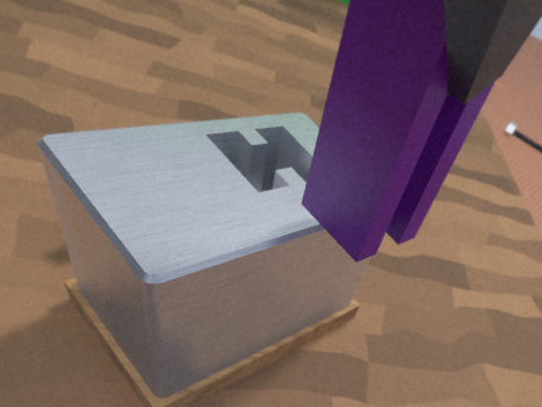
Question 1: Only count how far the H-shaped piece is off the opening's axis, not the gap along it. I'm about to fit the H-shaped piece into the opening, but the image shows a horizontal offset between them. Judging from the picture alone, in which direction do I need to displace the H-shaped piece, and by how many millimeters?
Left, 32.6 mm.
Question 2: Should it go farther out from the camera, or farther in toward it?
Farther out from the camera, 27.8 mm.
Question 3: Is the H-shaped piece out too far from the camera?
No
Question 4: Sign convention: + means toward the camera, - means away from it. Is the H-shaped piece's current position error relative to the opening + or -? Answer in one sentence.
The error is +.
